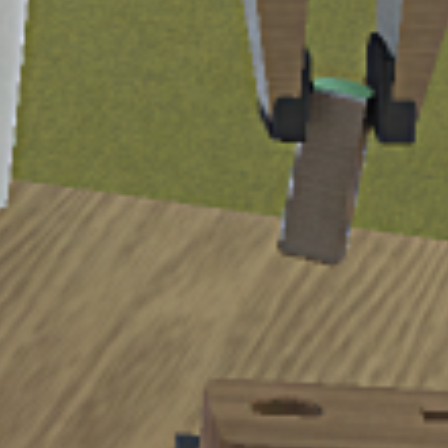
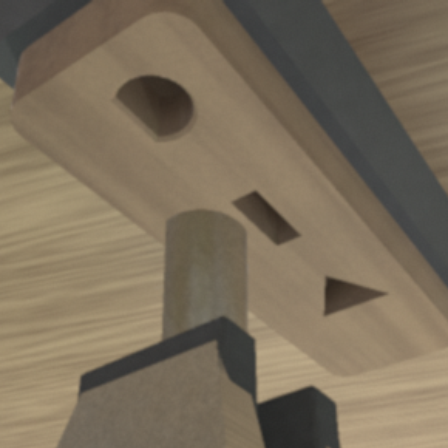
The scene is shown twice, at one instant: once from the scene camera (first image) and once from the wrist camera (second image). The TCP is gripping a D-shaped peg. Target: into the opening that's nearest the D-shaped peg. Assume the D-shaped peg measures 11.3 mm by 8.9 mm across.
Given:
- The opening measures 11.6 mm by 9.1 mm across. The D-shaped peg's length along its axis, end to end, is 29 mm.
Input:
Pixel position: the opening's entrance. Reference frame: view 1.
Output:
x=285, y=407
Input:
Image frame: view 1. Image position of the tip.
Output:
x=310, y=255
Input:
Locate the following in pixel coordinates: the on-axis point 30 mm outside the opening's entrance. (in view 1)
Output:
x=304, y=232
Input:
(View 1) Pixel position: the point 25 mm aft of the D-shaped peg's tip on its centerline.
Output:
x=338, y=113
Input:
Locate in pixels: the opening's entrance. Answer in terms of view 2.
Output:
x=154, y=110
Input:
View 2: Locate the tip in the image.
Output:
x=203, y=232
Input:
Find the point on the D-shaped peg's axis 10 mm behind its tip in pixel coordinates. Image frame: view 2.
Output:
x=202, y=301
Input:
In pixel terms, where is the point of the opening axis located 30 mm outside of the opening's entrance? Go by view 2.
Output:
x=144, y=280
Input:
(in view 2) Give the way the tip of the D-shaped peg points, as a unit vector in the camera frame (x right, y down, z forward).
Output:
[-0.02, -0.93, 0.37]
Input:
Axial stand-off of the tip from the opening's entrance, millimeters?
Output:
24.0 mm
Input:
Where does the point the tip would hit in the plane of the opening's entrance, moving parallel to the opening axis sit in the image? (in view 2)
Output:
x=205, y=98
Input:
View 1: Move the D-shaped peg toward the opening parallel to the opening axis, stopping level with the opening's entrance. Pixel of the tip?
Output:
x=294, y=394
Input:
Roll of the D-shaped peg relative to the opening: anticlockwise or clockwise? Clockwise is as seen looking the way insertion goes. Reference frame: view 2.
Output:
clockwise
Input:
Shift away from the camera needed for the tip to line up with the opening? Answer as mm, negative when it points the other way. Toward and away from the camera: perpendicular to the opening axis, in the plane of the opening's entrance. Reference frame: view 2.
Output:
3.0
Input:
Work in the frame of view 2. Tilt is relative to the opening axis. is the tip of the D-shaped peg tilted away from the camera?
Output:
no
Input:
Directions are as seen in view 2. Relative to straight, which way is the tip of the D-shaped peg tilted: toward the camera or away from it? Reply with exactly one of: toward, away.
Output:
toward
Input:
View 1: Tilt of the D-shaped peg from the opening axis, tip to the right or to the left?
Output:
left
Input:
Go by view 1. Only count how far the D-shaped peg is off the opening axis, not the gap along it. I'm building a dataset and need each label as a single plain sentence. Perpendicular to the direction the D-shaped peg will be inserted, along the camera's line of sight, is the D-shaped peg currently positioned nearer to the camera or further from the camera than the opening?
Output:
It is positioned further from the camera.
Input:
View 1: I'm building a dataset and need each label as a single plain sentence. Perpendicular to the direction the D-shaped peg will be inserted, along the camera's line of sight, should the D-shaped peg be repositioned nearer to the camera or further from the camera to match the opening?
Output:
It should be repositioned nearer to the camera.
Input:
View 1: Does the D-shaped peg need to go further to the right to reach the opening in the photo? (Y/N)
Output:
N
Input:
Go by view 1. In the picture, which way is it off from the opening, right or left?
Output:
right
